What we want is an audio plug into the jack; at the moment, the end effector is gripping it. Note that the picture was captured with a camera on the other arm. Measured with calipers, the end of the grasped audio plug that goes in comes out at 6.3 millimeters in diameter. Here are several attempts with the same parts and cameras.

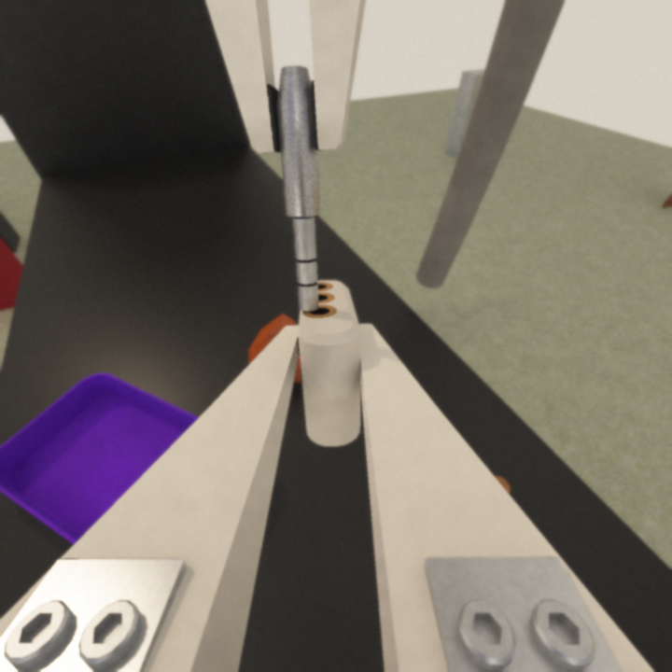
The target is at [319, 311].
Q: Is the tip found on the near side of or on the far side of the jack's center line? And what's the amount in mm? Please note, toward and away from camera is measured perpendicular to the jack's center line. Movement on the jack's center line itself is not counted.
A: 1.2 mm to the far side

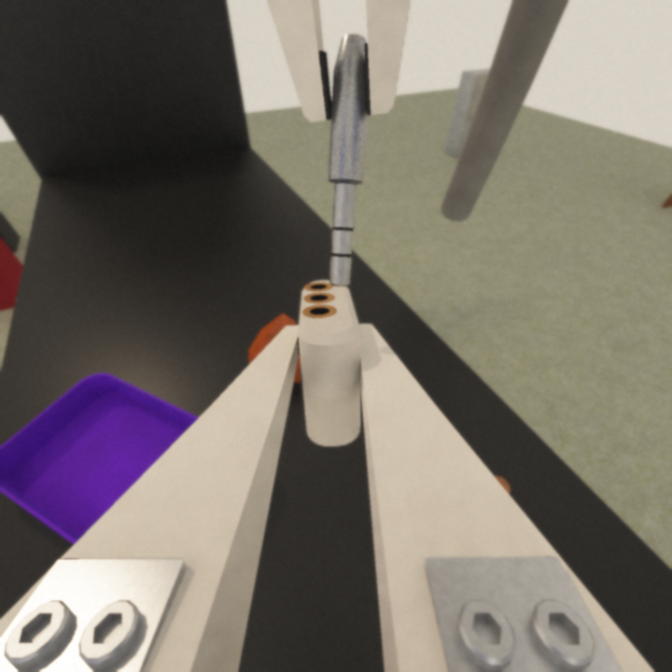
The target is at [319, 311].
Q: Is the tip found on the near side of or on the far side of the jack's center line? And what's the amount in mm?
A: 1.4 mm to the near side

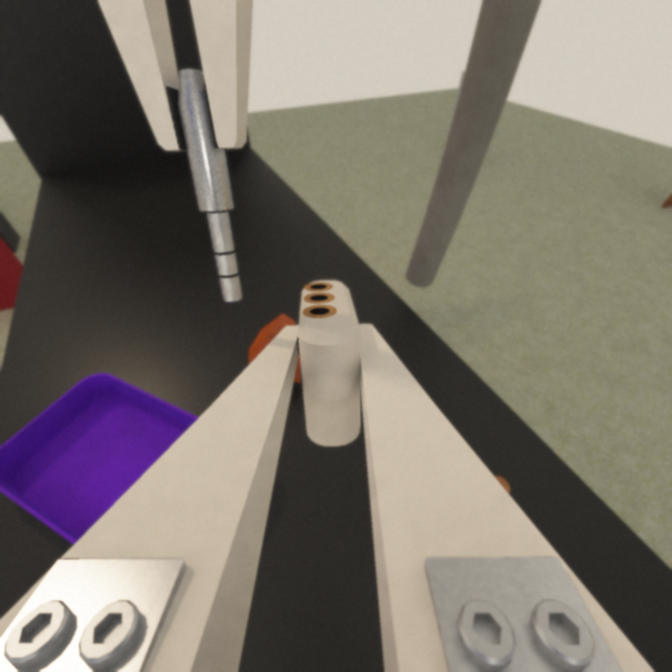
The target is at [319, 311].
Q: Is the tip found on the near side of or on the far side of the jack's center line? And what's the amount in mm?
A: 13.5 mm to the far side
